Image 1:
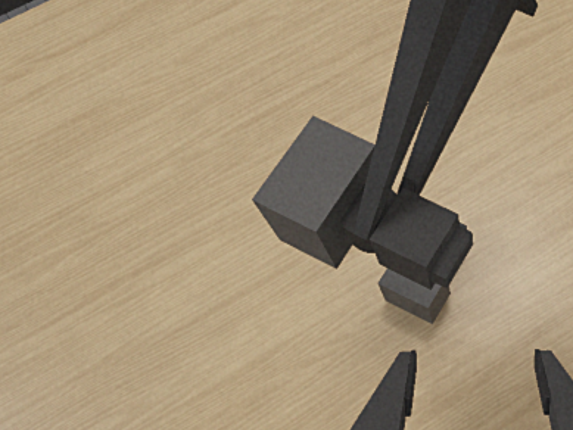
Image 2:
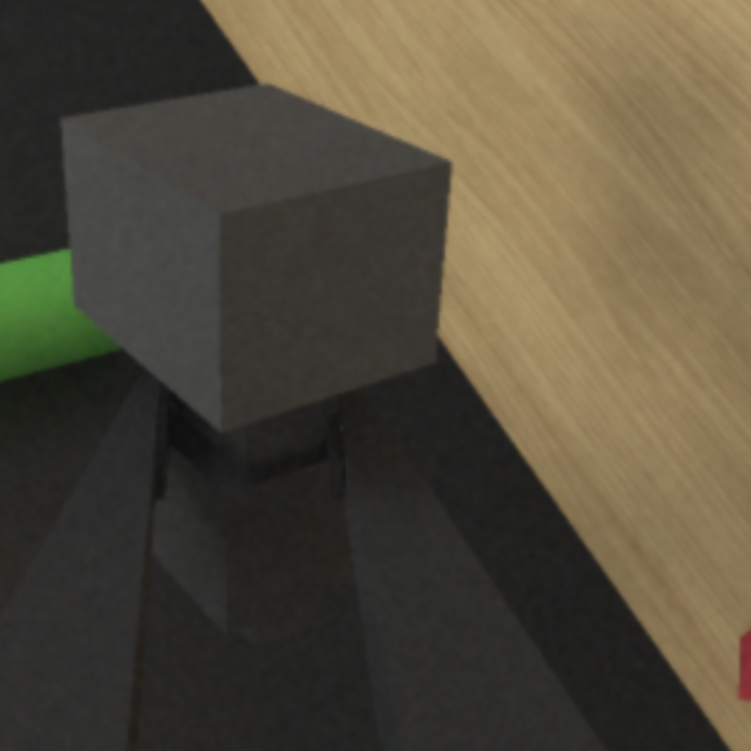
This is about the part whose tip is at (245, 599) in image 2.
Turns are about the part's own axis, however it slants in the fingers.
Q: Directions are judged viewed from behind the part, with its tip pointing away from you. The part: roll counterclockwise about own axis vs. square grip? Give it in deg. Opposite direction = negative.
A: 31
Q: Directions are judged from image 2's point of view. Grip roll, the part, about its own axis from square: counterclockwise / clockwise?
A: counterclockwise
